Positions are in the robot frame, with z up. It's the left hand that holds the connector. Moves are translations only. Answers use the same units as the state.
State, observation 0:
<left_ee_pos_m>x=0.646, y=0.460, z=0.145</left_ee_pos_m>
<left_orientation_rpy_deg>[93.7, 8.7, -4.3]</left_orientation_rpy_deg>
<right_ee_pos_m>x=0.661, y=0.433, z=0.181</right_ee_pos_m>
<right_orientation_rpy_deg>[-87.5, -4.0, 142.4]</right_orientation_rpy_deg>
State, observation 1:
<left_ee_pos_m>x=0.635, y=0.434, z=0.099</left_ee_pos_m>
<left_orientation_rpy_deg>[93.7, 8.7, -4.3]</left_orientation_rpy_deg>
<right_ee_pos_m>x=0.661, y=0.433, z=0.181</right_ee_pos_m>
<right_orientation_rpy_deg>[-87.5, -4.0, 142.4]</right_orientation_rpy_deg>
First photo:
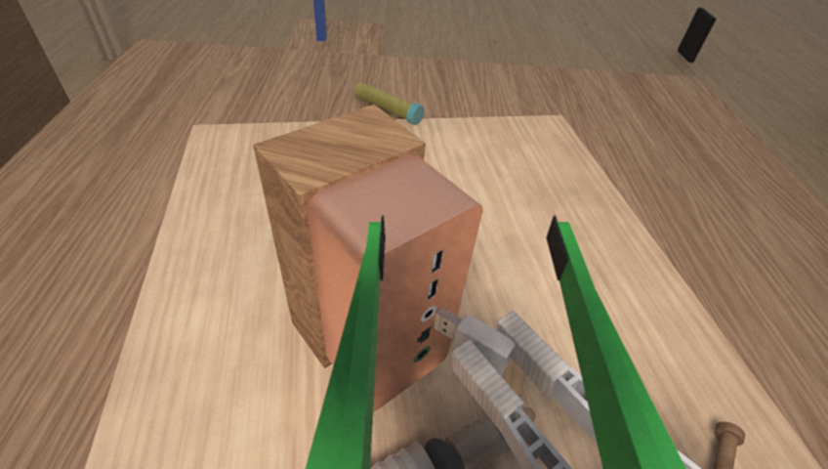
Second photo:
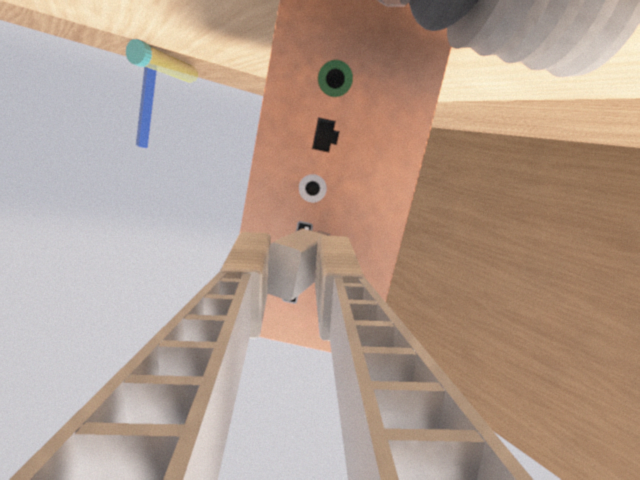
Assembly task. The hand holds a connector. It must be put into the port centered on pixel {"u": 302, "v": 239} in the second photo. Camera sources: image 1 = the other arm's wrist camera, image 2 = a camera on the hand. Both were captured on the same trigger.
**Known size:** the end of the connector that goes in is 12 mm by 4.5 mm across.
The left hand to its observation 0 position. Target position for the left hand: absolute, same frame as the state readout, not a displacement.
x=0.646, y=0.460, z=0.145

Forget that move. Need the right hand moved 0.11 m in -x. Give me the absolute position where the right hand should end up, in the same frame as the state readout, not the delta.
x=0.551, y=0.433, z=0.181
